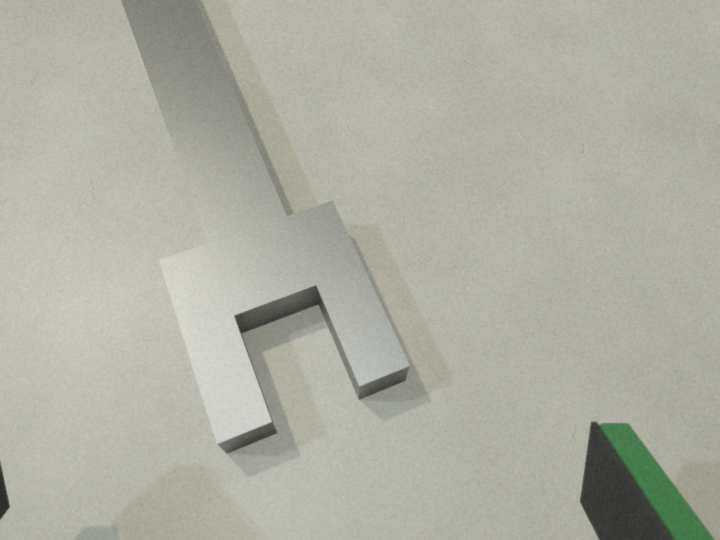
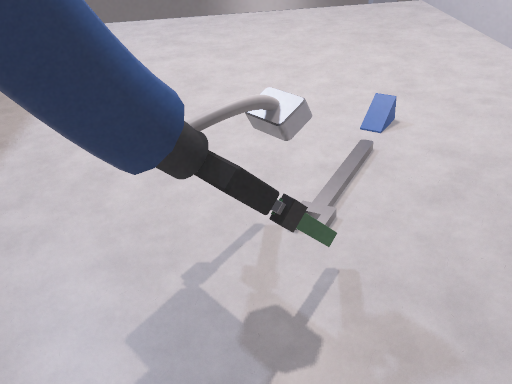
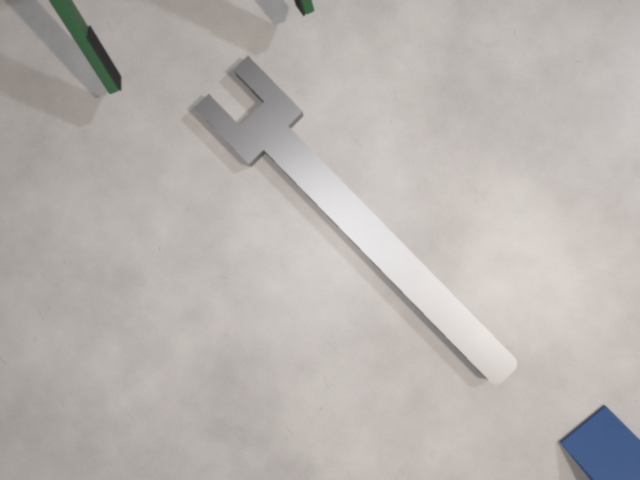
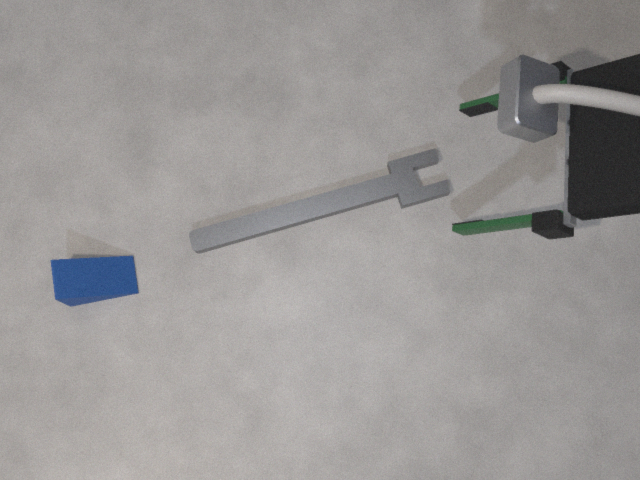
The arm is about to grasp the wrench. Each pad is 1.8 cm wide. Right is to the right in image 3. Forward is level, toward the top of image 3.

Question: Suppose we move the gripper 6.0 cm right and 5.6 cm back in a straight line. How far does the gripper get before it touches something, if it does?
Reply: All the way
